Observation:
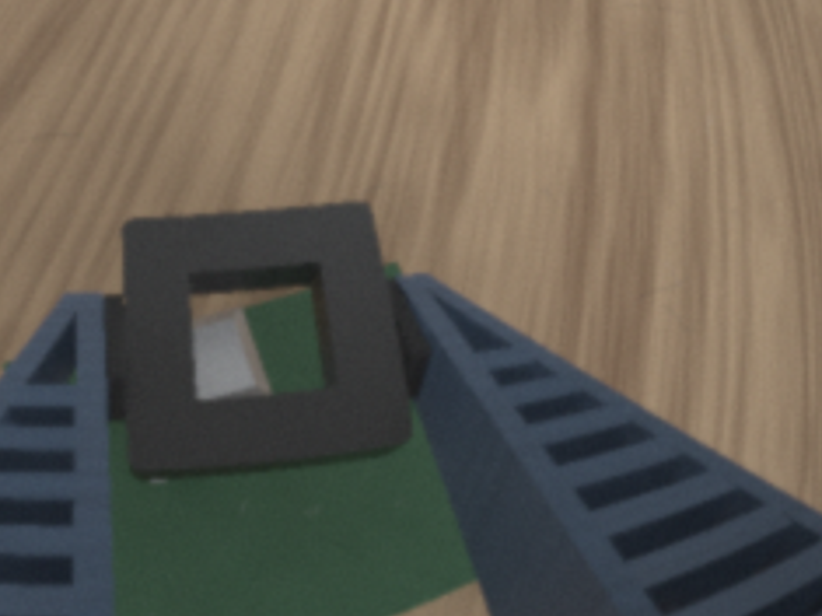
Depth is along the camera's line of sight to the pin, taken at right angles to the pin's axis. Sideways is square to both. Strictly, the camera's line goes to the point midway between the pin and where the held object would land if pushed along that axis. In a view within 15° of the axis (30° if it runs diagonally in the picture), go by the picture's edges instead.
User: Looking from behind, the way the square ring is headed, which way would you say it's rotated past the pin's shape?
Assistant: Clockwise.
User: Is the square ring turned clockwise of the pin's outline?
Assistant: Yes.
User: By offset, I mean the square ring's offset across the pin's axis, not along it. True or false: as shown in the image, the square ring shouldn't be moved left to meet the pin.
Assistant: False
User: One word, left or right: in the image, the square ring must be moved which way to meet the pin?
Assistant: left
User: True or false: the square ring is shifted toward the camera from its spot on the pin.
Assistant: False
